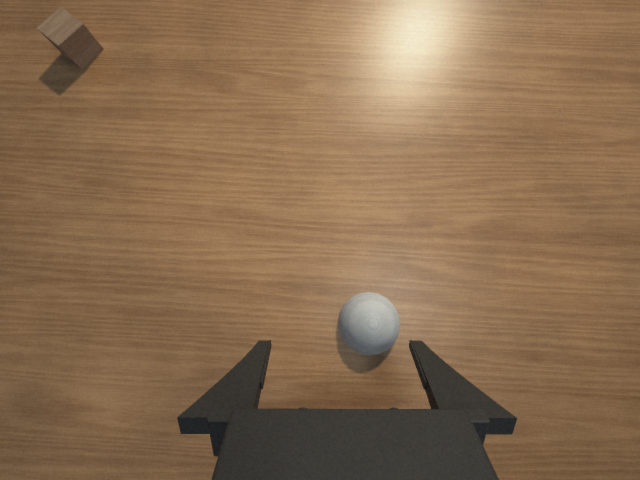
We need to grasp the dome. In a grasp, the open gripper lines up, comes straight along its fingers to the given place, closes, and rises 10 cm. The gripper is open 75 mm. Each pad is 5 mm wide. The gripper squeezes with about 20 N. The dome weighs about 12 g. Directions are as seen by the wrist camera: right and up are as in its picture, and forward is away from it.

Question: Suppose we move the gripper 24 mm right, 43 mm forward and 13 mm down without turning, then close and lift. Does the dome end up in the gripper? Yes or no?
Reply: No
